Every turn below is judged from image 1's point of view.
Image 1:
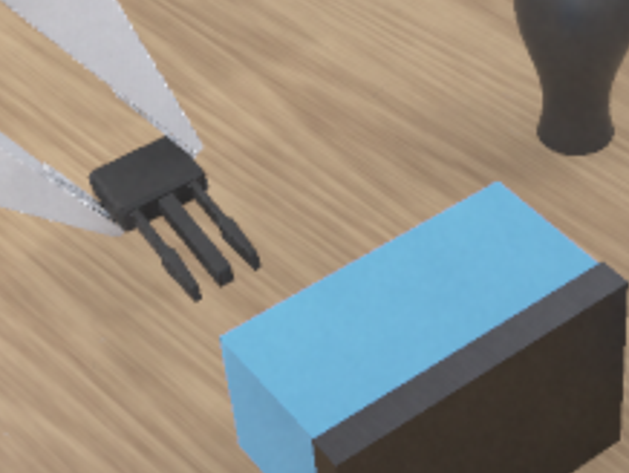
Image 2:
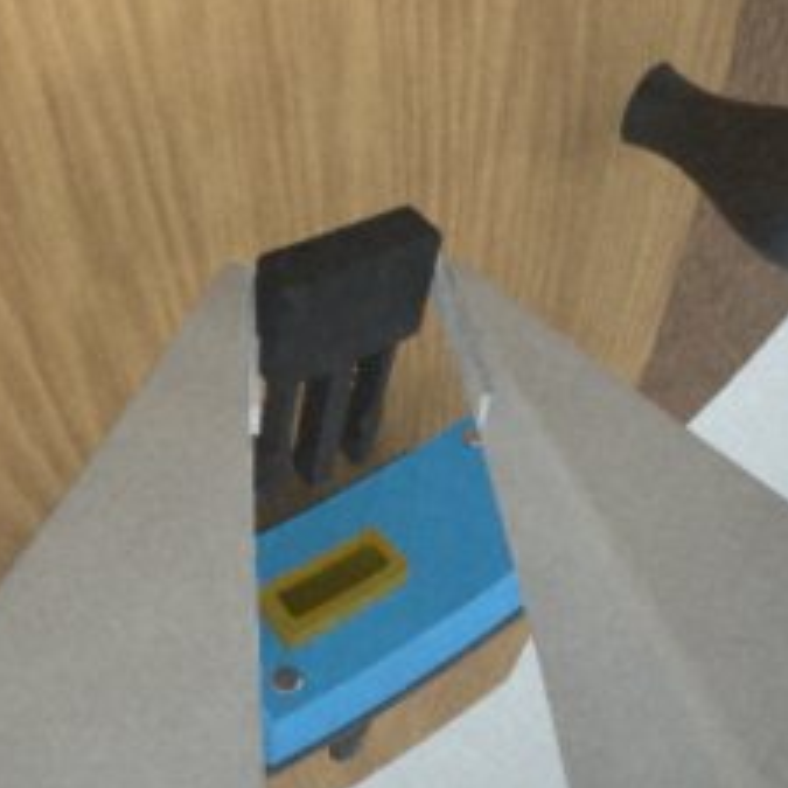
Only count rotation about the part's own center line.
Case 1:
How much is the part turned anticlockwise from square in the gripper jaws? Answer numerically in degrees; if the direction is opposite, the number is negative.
-28
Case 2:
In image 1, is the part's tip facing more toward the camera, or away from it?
toward
